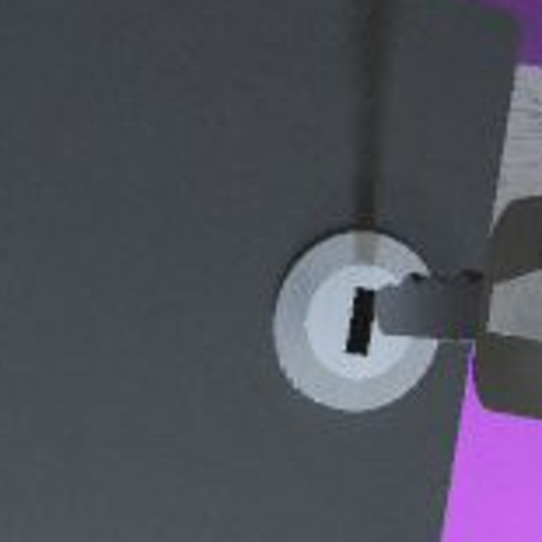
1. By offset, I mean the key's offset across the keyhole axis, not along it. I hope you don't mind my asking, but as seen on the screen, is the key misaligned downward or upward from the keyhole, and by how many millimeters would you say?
Upward, 2.6 mm

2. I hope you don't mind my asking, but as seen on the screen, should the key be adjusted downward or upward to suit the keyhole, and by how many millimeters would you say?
Downward, 2.6 mm

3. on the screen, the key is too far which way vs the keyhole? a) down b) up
b

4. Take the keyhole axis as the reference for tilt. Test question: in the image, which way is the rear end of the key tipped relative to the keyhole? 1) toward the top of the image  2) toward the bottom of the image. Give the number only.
1

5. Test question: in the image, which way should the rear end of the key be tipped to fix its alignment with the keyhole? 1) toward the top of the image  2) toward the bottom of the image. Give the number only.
2

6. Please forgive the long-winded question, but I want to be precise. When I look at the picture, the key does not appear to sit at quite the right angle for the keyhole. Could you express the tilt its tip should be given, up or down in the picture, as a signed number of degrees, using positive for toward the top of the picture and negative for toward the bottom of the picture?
+2°
